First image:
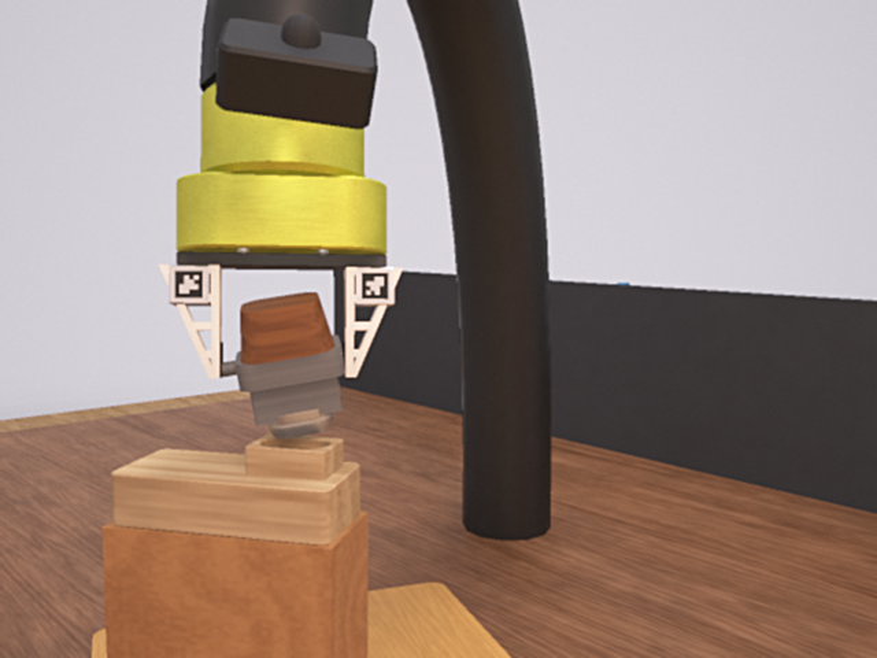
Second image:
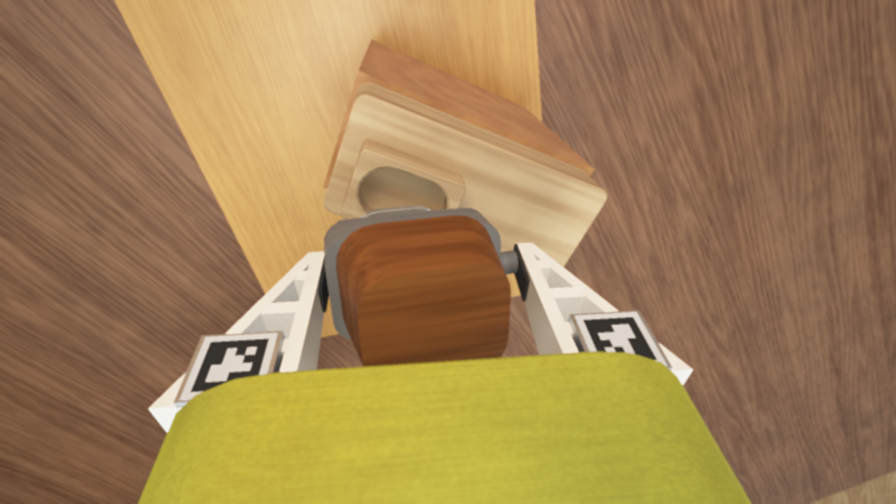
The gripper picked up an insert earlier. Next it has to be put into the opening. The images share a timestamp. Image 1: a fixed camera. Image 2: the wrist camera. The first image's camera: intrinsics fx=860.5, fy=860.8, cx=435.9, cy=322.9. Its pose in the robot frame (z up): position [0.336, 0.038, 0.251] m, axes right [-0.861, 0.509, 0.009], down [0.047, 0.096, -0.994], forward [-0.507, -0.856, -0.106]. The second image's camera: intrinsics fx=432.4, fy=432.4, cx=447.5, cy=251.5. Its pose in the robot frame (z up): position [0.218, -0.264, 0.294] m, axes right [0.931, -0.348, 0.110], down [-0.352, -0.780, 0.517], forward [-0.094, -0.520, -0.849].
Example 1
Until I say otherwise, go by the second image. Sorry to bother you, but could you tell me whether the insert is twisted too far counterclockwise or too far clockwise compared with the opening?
Counterclockwise
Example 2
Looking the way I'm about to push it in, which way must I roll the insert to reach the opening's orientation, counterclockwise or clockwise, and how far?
Clockwise, 23°.
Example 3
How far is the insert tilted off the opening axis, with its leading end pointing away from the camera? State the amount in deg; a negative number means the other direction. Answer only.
6
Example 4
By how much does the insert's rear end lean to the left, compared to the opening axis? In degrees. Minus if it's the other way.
-9
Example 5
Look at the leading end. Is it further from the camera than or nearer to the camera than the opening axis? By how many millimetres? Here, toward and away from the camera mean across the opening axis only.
Further, 9 mm
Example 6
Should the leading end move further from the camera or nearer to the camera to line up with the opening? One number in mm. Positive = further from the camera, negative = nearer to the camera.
-9
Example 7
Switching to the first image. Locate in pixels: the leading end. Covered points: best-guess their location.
[302, 430]
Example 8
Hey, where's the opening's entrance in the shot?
[295, 442]
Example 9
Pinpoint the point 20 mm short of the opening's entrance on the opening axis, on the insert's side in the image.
[294, 399]
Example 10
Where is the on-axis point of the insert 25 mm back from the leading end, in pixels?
[293, 378]
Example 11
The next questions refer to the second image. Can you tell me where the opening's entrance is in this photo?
[403, 202]
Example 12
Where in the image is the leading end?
[395, 229]
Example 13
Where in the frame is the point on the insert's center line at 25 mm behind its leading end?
[408, 260]
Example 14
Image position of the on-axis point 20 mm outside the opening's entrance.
[405, 229]
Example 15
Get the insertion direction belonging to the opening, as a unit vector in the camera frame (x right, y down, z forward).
[-0.11, -0.52, 0.85]
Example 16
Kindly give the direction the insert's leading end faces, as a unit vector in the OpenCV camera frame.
[-0.26, -0.41, 0.87]
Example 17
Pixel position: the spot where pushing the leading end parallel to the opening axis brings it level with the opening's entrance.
[395, 224]
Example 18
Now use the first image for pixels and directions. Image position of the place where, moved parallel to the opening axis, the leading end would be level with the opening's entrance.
[302, 437]
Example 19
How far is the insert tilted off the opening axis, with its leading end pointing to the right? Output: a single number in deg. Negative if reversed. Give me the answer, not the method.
9
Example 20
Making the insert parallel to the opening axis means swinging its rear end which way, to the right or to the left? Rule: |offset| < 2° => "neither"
Right
